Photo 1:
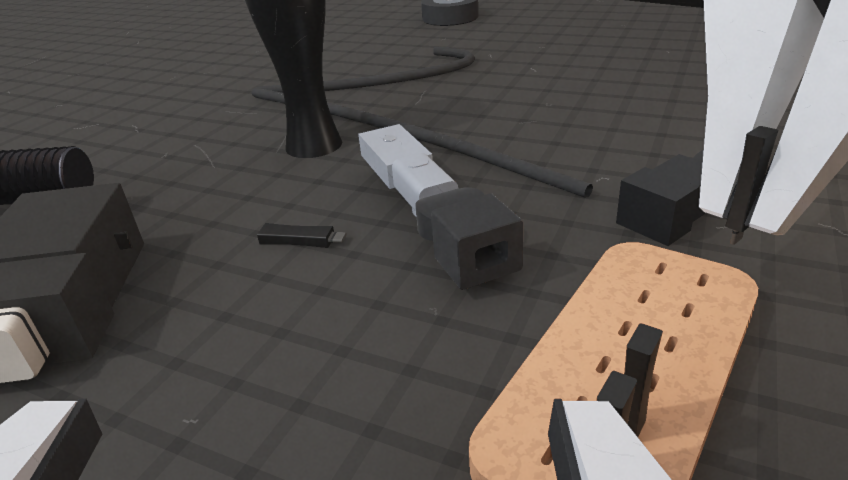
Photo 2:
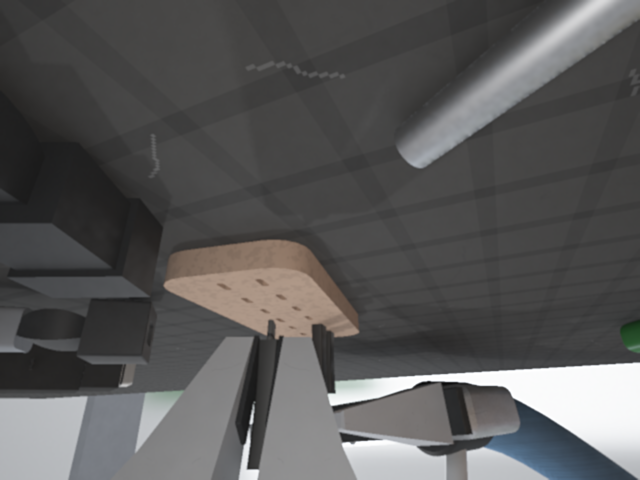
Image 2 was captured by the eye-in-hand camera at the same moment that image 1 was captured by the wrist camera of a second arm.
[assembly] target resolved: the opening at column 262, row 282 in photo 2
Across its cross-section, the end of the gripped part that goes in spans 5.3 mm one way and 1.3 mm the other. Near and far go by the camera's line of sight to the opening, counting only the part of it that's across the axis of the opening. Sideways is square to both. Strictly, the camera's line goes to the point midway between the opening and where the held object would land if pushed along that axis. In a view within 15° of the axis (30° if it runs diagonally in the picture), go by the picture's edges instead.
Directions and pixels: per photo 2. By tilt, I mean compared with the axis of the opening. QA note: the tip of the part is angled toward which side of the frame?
Right
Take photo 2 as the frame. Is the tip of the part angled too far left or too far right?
Too far right
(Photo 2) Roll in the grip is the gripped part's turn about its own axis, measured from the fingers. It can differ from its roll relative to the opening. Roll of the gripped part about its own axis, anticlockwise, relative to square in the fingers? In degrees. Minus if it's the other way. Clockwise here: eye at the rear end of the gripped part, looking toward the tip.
0.0
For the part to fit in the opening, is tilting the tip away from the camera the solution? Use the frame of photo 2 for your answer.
No
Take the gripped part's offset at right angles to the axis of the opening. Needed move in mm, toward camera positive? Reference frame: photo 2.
-5.9 mm
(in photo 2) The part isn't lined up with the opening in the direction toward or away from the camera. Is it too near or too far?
Too near
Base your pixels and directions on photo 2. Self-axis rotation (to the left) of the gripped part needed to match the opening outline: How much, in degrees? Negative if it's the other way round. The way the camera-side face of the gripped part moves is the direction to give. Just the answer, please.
+13.4
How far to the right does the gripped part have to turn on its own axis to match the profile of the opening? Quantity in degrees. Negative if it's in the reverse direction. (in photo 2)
-13.4
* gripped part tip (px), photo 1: [736, 240]
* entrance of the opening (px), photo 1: [702, 280]
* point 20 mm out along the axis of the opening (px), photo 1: [717, 216]
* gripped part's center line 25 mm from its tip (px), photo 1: [758, 149]
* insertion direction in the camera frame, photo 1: [0.07, 0.83, 0.55]
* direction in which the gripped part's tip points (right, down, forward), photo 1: [0.05, 0.86, 0.50]
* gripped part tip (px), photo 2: [272, 322]
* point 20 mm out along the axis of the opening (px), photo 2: [257, 362]
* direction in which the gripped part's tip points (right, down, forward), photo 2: [0.00, -0.88, 0.48]
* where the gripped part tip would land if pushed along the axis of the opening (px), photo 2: [274, 275]
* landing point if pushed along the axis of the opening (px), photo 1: [726, 277]
